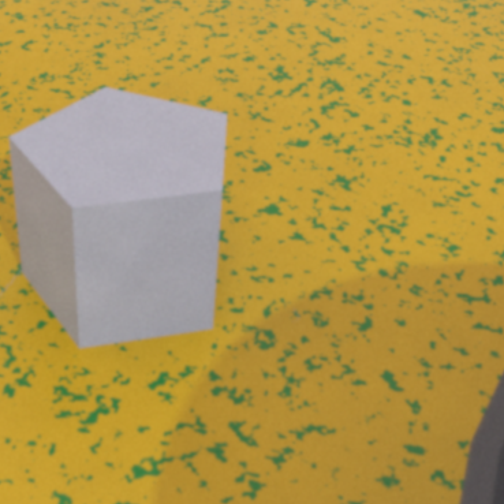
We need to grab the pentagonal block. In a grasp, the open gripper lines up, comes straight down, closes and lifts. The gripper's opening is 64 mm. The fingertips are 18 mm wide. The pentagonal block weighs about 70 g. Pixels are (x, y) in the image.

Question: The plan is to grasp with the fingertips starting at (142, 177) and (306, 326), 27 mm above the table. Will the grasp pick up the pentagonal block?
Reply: No.
